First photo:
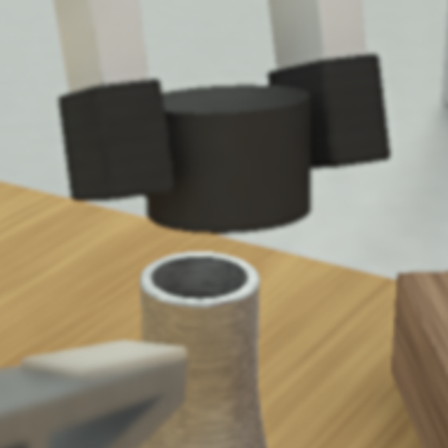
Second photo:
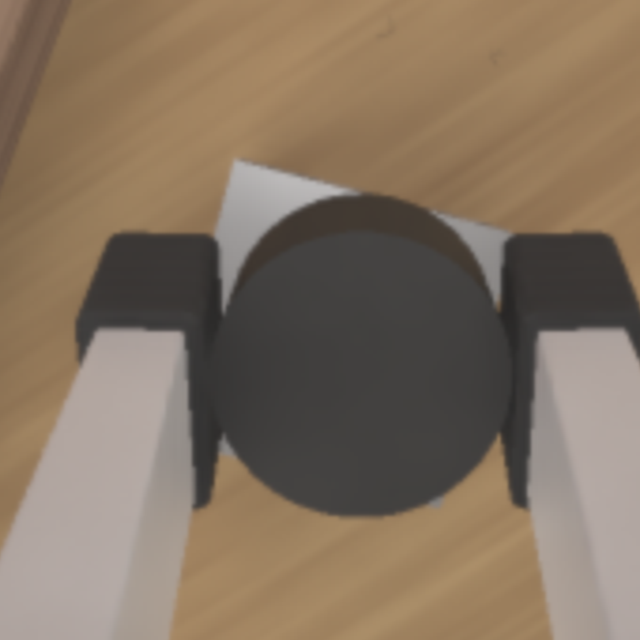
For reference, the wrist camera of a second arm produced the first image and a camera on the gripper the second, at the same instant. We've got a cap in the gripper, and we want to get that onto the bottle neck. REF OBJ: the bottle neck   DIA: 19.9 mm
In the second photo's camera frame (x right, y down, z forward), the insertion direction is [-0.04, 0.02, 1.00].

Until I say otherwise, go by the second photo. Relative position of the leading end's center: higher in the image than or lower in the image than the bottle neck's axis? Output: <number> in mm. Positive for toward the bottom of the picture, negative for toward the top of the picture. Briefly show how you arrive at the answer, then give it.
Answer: Leading end at [361, 322], bottle neck at [350, 414]
Gap along the axis ≈ 16.5 mm
Pushed straight on, it lands at [355, 303]
Its miss has a component of 111.3 px toward the top of the picture
Scale that way ≈ 9.24 px/mm
Offset = 111.3 / 9.24 = 12.0 mm
So: -12.0
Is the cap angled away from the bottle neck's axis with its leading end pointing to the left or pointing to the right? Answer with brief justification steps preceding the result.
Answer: Leading end at [361, 322]
10 mm back along its center line: [361, 353]
If it were straight, that would be at [365, 336]
The difference has a component of 4.0 px to the left
At about 11.4 px/mm, that's 4.0 / 11.4 = 0.4 mm
Its rear end leans asin(0.4 / 10) = 2° that way, so its leading end points to the right
So: Right
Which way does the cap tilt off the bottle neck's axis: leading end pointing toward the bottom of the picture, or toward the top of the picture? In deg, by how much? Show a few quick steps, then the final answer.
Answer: Leading end at [361, 322]
10 mm back along its center line: [361, 353]
If it were straight, that would be at [365, 336]
The difference has a component of 17.2 px toward the bottom of the picture
At about 11.25 px/mm, that's 17.2 / 11.25 = 1.5 mm
Its rear end leans asin(1.5 / 10) = 9° that way, so its leading end points toward the top of the picture
So: 9° up
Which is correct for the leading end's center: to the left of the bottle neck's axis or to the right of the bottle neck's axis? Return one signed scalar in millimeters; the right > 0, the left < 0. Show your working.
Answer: Leading end at [361, 322], bottle neck at [350, 414]
Gap along the axis ≈ 16.5 mm
Pushed straight on, it lands at [355, 303]
Its miss has a component of 5.6 px to the right
Scale that way ≈ 9.38 px/mm
Offset = 5.6 / 9.38 = 0.6 mm
So: +0.6
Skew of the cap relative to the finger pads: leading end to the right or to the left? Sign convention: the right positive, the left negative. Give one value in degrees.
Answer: 0
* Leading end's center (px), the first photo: [228, 212]
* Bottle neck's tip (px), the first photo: [199, 276]
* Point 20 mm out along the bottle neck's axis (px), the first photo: [198, 164]
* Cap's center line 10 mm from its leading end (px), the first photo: [226, 148]
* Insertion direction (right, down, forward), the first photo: [0.05, 0.92, 0.39]
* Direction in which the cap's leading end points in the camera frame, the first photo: [0.06, 0.97, 0.24]
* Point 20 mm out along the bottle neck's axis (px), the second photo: [356, 454]
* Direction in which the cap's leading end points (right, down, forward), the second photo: [0.00, -0.13, 0.99]
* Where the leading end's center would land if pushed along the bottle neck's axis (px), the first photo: [228, 308]
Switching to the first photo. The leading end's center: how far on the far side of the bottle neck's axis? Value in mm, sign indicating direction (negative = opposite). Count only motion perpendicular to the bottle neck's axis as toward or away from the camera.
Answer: -11.1
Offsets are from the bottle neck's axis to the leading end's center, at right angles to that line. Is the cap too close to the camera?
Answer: Yes.
